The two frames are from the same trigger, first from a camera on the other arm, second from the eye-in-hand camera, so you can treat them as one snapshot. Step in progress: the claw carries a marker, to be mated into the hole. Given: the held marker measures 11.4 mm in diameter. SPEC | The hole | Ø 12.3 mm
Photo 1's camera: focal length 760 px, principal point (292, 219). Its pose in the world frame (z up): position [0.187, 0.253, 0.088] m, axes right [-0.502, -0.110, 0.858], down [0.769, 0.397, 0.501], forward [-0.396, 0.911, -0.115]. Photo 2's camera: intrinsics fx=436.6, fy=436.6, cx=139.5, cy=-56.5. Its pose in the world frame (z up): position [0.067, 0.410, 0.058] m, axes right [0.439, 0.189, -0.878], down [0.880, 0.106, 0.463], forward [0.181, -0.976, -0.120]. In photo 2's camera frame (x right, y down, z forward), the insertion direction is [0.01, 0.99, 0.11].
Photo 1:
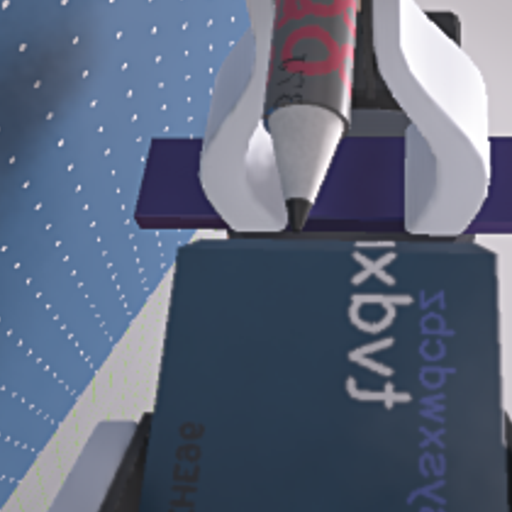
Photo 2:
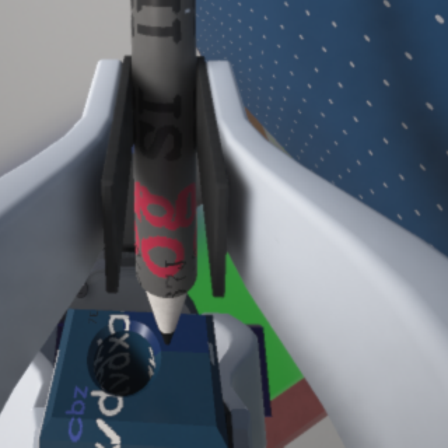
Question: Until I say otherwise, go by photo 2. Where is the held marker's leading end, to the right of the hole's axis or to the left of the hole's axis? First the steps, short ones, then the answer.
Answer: Leading end at (167, 342), hole at (124, 355)
Gap along the axis ≈ 6.0 mm
Pushed straight in, it lands at (167, 370)
Its miss has a component of 43.1 px right
Scale that way ≈ 5.12 px/mm
Offset = 43.1 / 5.12 = 8.4 mm
Final answer: right
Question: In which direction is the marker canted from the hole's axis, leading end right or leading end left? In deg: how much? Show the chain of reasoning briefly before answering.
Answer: Leading end at (167, 342)
50 mm back along its center line: (164, 91)
If it were straight, that would be at (166, 91)
The difference has a component of 2.3 px left
At about 5.62 px/mm, that's 2.3 / 5.62 = 0.4 mm
Its rear end leans asin(0.4 / 50) = 0° that way
Final answer: 0 deg
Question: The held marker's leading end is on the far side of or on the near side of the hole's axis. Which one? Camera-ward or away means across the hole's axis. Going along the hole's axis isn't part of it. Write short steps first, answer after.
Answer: Photo 2: leading end at (167, 342), hole at (124, 355)
Photo 1: leading end at (296, 231), hole at (363, 272)
Let g be the gap along the axis, d the offset away from photo 2's camera, and s the offset to the right in photo 2
s ≈ 8.4 mm
In photo 2 it looks 1.5 mm out along the axis: 0.65 g + 0.76 d - 0.04 s = 1.5
In photo 1 it looks 4.6 mm out along the axis: 0.94 g + 0.35 d = 4.6
Solving: g = 5.9 mm, d = -2.6 mm
Final answer: near side
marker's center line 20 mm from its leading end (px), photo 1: (308, 93)
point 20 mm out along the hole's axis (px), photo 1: (369, 122)
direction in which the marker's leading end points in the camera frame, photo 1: [-0.08, 0.91, -0.40]
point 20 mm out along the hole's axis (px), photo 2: (122, 263)
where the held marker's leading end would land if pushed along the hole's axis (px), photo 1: (292, 277)
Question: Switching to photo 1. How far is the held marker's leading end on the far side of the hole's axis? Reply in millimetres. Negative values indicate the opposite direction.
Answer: 3.2
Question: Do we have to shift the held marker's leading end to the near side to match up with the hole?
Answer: yes
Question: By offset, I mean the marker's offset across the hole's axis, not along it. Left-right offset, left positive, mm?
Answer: 8.2 mm
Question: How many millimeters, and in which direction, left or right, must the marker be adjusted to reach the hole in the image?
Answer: 8.2 mm, right
